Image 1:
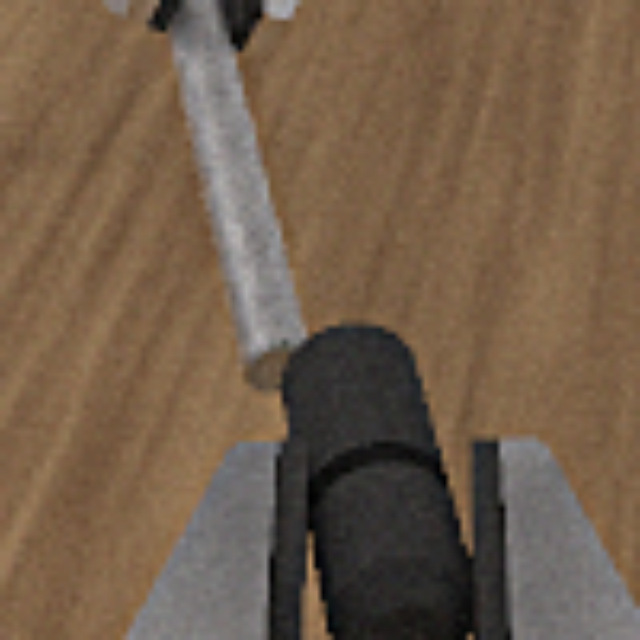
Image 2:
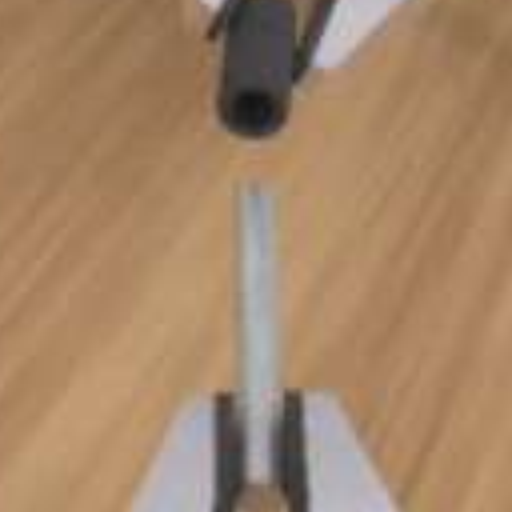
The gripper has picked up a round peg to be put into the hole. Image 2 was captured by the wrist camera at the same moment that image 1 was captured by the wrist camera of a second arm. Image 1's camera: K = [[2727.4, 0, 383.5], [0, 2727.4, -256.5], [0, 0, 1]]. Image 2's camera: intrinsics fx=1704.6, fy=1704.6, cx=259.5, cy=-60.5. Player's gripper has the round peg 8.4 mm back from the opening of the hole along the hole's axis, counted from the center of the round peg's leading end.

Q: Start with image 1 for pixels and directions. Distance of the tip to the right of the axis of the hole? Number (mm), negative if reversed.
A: -4.4
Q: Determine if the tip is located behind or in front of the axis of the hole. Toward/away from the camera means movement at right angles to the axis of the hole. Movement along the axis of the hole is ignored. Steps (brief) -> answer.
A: Image 1: tip at [279, 370], hole at [347, 375]
Image 2: tip at [253, 198], hole at [252, 110]
Let g be the gap along the axis, d the offset away from image 1's camera, and s the offset to the right in image 1
s ≈ -4.4 mm
In image 1 it looks 1.4 mm out along the axis: 0.64 g - 0.77 d - 0.01 s = 1.4
In image 2 it looks 10.4 mm out along the axis: 0.57 g + 0.71 d - 0.4 s = 10.4
Solving: g = 8.5 mm, d = 5.3 mm
=> behind
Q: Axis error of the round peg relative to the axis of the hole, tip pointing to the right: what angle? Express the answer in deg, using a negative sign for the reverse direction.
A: +2
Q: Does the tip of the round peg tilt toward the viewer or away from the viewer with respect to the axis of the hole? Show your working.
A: Tip at [279, 370]
30 mm back along its center line: [214, 103]
If it were straight, that would be at [230, 129]
The difference has a component of 29.8 px toward the viewer
At about 10.62 px/mm, that's 29.8 / 10.62 = 2.8 mm
Its back end leans asin(2.8 / 30) = 5° that way, so its tip points away from the viewer
=> away
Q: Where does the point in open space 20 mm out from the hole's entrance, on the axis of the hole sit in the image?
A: [306, 198]
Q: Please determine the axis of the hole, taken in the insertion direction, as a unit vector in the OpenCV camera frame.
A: [0.16, 0.43, -0.89]
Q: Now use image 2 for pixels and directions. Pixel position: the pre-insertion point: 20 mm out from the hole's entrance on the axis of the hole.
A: [241, 213]
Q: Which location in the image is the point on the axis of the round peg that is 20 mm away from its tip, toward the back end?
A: [256, 302]
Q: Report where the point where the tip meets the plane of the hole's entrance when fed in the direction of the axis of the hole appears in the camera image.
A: [258, 156]
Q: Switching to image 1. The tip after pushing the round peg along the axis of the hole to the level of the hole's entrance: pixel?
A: [295, 451]
